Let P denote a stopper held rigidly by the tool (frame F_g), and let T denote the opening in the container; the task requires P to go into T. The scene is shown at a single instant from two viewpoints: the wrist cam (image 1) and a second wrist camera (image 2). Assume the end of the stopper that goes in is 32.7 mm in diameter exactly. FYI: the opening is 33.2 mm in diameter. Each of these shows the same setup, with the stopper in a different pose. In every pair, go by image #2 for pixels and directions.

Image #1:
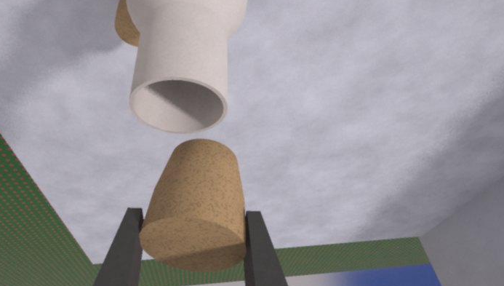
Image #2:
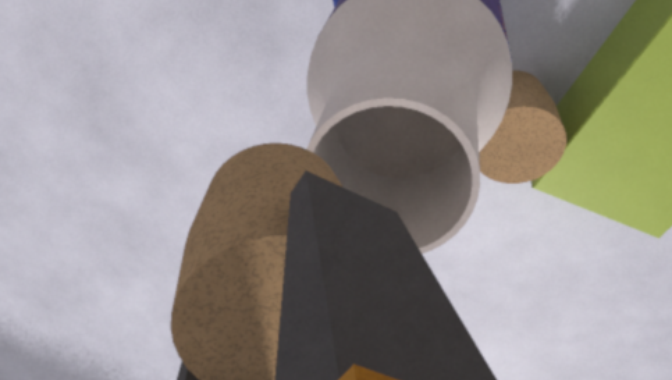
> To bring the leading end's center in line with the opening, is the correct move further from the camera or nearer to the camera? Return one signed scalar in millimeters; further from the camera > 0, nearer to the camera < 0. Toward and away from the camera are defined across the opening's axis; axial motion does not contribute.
-5.0

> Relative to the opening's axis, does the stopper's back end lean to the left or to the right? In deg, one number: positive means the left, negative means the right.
-15
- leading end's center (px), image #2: (274, 204)

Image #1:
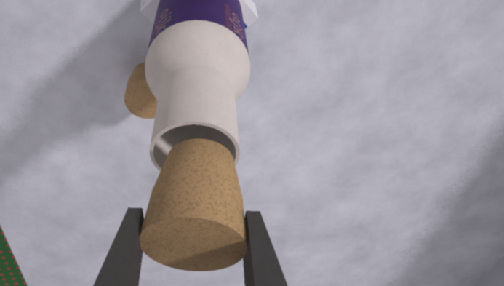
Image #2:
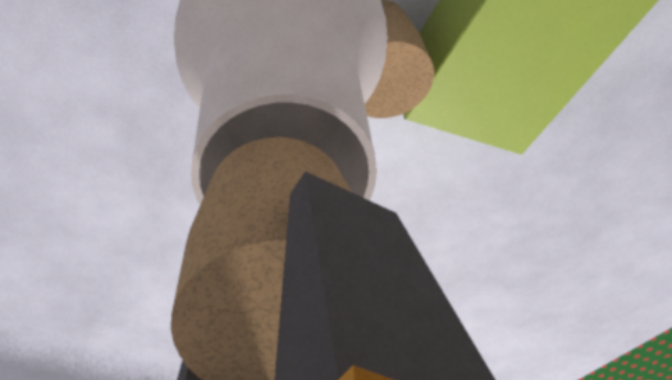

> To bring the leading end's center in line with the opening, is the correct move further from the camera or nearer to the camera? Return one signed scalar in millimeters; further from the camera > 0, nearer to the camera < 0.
-1.9

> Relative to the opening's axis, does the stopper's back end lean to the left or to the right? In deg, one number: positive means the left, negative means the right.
-1

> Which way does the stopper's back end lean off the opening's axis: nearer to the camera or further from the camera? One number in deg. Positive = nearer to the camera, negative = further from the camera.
3
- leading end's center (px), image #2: (276, 198)

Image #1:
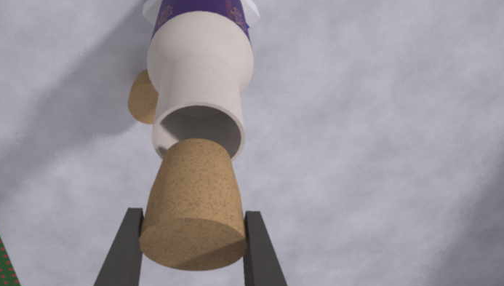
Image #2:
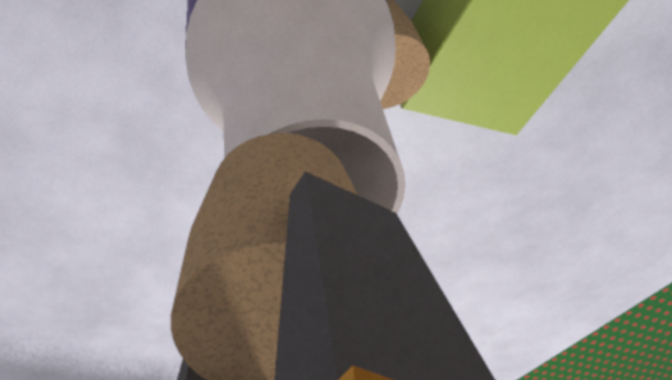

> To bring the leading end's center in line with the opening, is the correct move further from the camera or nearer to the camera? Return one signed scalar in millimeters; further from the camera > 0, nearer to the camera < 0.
5.1

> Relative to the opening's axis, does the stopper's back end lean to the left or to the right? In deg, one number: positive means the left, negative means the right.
3

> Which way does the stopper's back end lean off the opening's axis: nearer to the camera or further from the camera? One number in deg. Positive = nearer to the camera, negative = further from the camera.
3
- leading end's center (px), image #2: (280, 193)

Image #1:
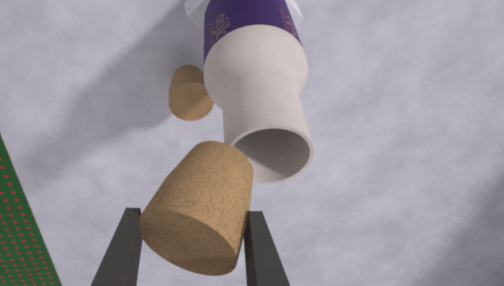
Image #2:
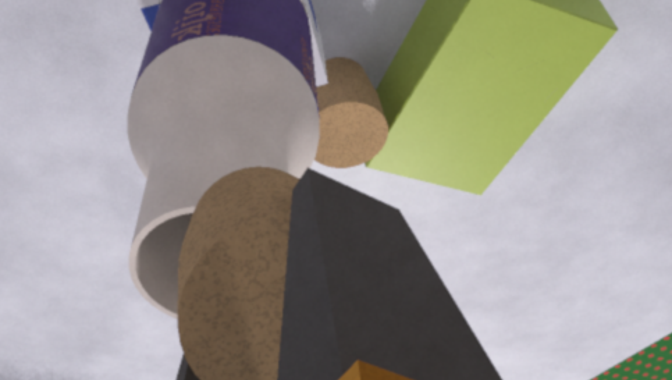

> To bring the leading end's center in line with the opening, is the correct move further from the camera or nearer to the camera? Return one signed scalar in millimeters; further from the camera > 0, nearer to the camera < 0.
18.0

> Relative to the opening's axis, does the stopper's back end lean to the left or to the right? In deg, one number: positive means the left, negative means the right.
-8

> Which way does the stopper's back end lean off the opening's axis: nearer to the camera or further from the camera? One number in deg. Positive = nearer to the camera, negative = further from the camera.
18
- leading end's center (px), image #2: (256, 230)
